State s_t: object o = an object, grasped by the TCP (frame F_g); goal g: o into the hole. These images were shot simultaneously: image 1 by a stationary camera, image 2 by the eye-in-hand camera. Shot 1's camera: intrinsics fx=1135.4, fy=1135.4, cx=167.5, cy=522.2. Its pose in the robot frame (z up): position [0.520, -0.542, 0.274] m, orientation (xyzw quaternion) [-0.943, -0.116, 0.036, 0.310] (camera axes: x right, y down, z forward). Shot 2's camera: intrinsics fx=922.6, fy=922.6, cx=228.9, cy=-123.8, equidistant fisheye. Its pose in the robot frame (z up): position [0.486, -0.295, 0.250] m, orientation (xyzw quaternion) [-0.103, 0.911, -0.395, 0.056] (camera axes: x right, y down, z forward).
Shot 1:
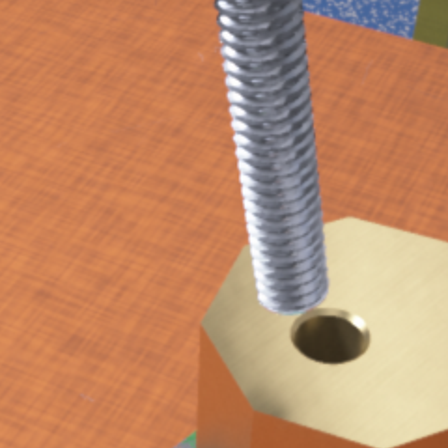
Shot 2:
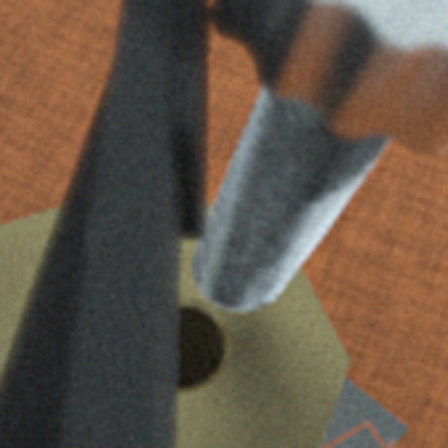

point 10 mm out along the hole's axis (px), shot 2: (175, 326)
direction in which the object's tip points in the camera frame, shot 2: [-0.16, 0.66, 0.73]
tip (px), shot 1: (293, 294)
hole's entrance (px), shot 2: (179, 343)
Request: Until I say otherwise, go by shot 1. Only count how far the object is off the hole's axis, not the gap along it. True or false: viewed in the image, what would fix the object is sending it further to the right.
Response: True
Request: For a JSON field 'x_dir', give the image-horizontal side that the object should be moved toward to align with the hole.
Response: right
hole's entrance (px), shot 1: (330, 335)
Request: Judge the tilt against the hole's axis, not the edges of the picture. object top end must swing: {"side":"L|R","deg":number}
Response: {"side":"R","deg":11.2}
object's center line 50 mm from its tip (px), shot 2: (307, 144)
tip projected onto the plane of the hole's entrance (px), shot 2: (239, 308)
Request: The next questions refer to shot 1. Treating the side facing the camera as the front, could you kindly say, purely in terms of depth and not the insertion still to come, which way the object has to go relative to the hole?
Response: Toward the back
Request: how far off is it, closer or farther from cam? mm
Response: closer, 9 mm
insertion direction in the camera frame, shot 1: [0.00, 0.59, 0.81]
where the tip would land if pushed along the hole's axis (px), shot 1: (286, 356)
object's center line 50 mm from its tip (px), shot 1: (267, 80)
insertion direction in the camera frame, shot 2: [0.02, 0.73, 0.68]
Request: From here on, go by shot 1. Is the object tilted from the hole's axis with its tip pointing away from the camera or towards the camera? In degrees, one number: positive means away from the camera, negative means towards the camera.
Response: -3.0
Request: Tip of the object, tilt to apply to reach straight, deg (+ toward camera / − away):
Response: -3.0°
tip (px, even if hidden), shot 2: (237, 269)
